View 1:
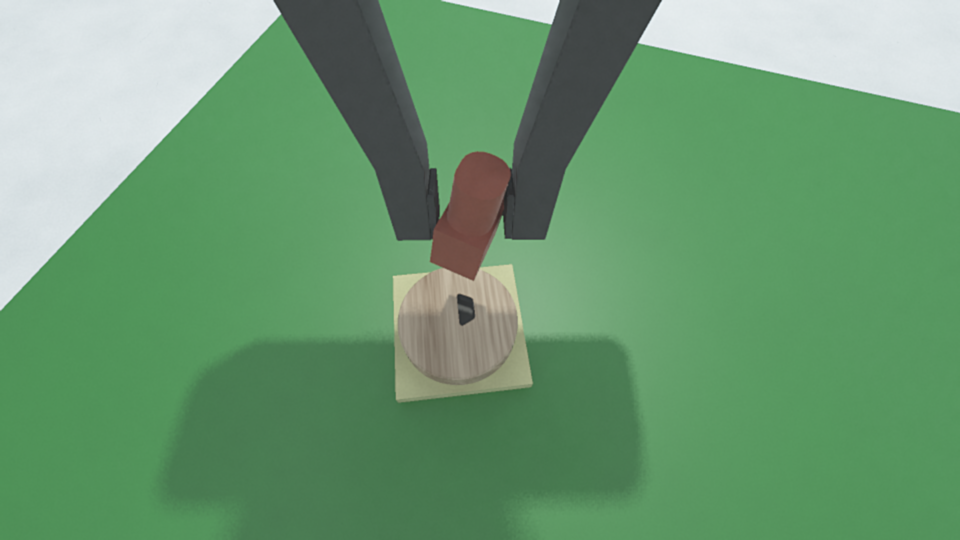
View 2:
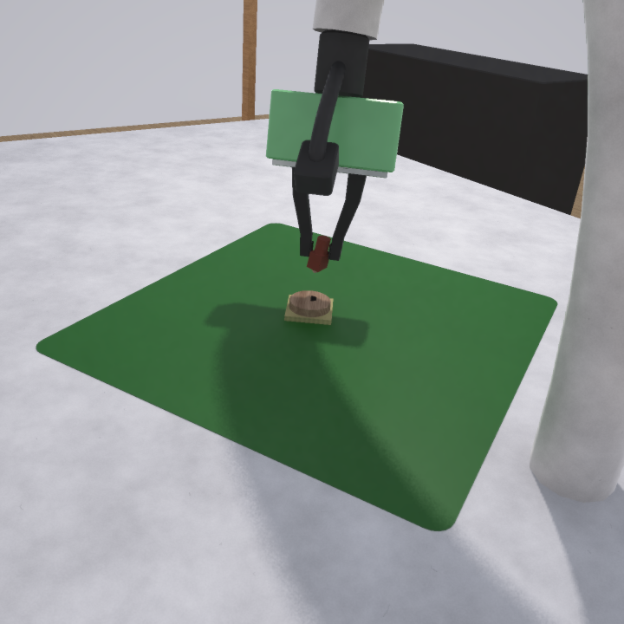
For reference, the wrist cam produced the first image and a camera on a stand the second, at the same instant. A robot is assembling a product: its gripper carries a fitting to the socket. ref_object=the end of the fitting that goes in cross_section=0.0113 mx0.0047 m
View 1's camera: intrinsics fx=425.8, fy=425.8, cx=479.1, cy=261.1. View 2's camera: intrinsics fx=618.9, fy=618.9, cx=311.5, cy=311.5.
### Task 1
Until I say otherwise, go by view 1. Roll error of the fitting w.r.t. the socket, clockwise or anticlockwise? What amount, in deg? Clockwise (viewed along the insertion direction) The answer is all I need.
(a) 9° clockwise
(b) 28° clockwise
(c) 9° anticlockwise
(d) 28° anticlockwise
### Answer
b
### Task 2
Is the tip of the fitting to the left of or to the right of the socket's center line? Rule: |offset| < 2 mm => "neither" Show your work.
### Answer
Tip at [461, 256], socket at [466, 308]
Gap along the axis ≈ 27.5 mm
Pushed straight in, it lands at [463, 292]
Its miss has a component of 2.0 px to the left
Scale that way ≈ 2.74 px/mm
Offset = 2.0 / 2.74 = 0.7 mm
=> neither
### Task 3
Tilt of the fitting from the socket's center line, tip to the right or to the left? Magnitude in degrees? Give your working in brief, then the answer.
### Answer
Tip at [461, 256]
30 mm back along its center line: [476, 197]
If it were straight, that would be at [457, 198]
The difference has a component of 18.8 px to the right
At about 4.0 px/mm, that's 18.8 / 4.0 = 4.7 mm
Its top leans asin(4.7 / 30) = 9° that way, so its tip points to the left
=> 9° left
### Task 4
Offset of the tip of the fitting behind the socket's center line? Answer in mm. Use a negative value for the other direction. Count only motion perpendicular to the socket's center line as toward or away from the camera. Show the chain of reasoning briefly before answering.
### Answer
View 1: tip at [461, 256], socket at [466, 308]
View 2: tip at [315, 272], socket at [313, 298]
Let g be the gap along the axis, d the offset away from view 1's camera, and s the offset to the right in view 1
s ≈ -0.7 mm
In view 1 it looks 16.2 mm out along the axis: 0.38 g + 0.93 d + 0.01 s = 16.2
In view 2 it looks 27.3 mm out along the axis: 0.89 g + 0.46 d - 0.04 s = 27.3
Solving: g = 27.4 mm, d = 6.2 mm
=> +6.2
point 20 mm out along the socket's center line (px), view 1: [465, 285]
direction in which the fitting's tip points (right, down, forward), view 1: [-0.17, 0.48, 0.86]
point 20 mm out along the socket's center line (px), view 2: [315, 281]
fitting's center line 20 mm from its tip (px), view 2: [320, 254]
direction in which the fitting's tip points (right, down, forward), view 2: [-0.23, 0.85, 0.48]
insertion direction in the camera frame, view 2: [-0.07, 0.87, 0.48]
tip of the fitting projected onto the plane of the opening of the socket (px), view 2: [313, 295]
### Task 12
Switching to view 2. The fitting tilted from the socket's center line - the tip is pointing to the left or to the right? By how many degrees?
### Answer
9° left
